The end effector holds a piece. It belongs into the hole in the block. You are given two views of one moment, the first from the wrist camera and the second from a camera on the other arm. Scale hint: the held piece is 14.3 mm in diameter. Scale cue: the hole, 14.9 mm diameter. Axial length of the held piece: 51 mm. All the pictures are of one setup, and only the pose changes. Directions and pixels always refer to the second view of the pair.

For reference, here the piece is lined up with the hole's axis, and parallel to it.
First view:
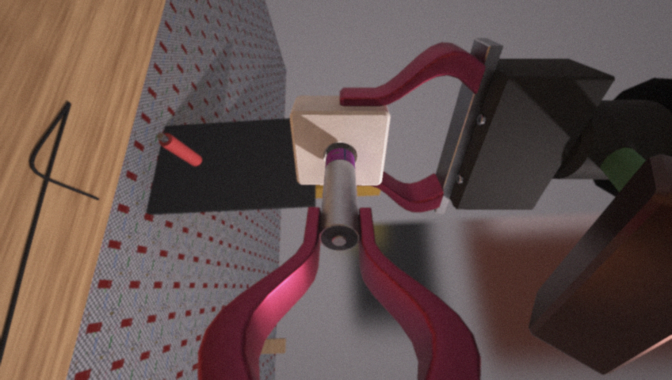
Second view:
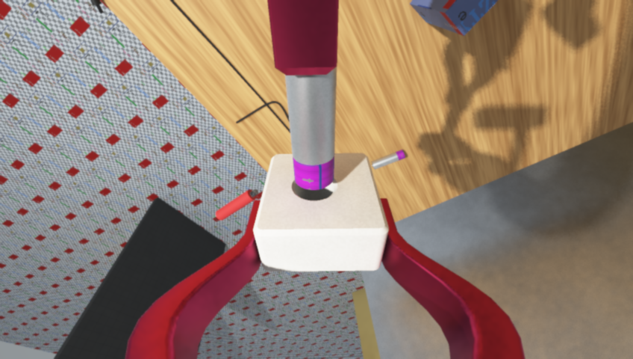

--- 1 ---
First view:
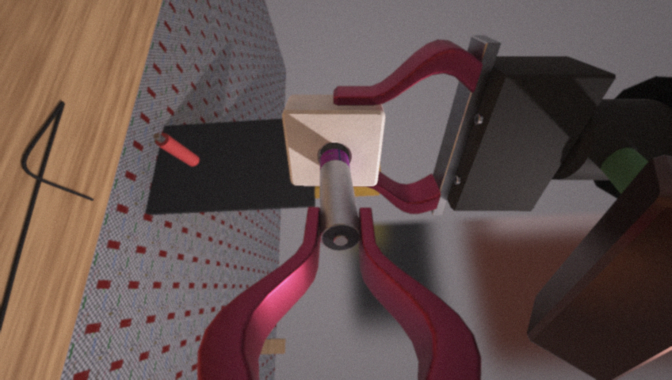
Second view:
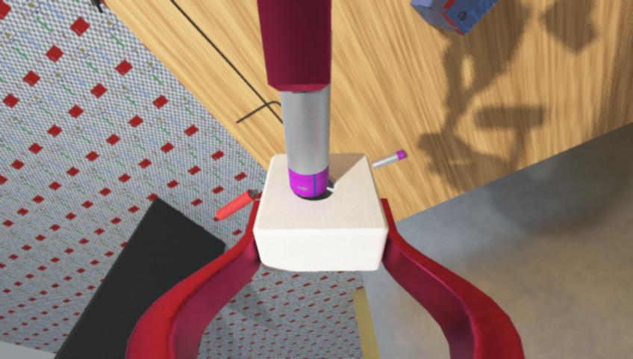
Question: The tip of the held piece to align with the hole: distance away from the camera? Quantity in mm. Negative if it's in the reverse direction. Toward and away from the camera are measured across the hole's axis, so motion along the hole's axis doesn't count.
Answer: 0
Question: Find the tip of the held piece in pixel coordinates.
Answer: (309, 183)
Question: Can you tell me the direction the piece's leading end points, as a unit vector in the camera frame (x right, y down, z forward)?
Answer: [0.01, 0.75, 0.67]

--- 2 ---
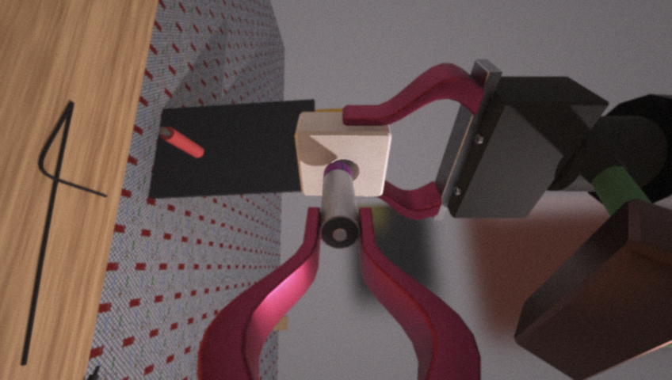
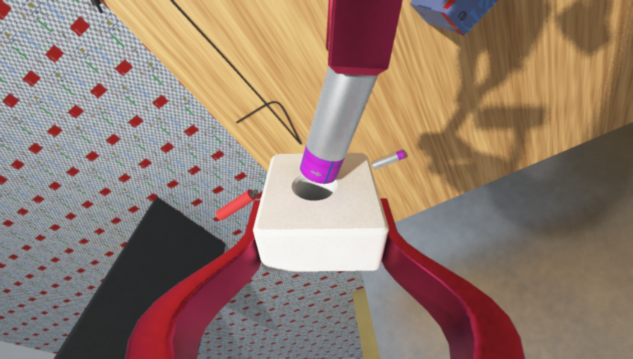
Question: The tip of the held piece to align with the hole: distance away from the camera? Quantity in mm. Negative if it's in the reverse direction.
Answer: -3
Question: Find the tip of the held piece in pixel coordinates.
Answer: (318, 171)
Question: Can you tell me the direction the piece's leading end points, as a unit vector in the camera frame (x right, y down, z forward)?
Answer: [-0.26, 0.74, 0.62]

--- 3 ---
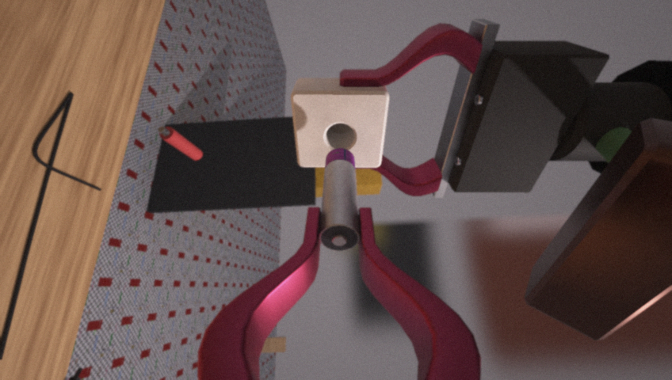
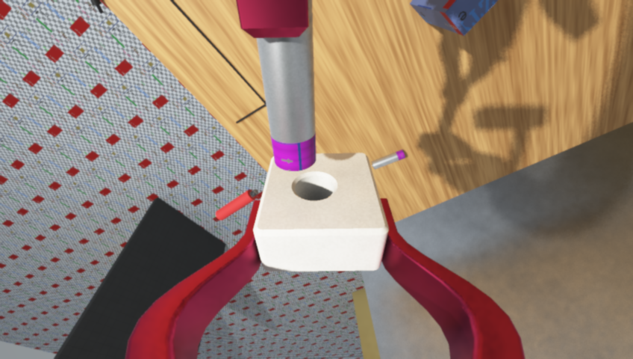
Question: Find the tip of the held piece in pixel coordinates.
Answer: (295, 159)
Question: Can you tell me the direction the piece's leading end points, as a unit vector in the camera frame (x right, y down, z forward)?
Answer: [0.02, 0.79, 0.61]
